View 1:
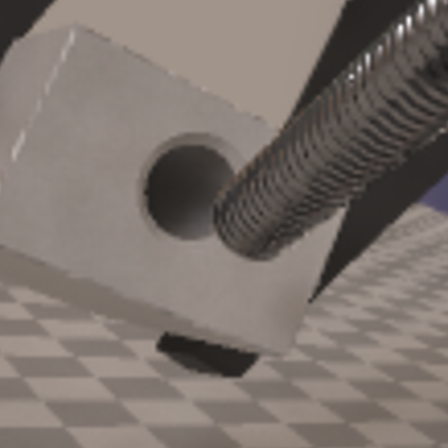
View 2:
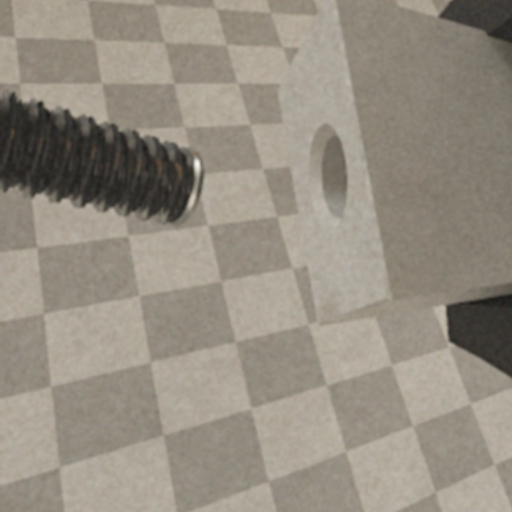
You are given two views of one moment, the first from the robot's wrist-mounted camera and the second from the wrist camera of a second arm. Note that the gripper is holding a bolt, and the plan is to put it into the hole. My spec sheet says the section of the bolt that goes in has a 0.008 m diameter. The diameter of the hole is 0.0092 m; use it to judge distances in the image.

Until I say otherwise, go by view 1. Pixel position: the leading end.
(254, 220)
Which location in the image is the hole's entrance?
(197, 192)
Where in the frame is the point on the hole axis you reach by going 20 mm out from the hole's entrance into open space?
(293, 194)
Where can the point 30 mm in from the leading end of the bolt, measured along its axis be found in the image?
(414, 82)
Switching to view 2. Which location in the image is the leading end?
(186, 188)
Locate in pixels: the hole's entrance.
(326, 177)
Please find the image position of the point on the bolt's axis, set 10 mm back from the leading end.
(47, 152)
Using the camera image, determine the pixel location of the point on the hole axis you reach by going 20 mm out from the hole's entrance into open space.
(88, 169)
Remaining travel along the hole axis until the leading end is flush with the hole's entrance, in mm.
13.0 mm
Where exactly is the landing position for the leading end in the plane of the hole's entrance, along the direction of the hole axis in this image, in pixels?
(321, 190)
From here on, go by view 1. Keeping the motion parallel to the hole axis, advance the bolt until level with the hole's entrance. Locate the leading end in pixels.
(194, 216)
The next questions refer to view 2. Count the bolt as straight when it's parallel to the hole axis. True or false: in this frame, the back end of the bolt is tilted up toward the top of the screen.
True
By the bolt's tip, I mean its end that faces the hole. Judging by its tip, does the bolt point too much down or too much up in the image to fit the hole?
down
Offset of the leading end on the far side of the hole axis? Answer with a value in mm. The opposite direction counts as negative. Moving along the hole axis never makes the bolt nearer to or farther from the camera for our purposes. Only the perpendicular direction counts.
1.8
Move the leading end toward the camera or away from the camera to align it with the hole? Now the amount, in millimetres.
toward, 1.8 mm
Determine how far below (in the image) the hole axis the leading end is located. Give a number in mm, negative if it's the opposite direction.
1.5
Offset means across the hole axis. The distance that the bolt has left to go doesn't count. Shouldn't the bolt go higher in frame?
Yes
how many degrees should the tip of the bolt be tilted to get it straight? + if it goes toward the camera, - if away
+13.1°
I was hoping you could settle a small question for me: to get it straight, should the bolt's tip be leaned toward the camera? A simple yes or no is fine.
Yes
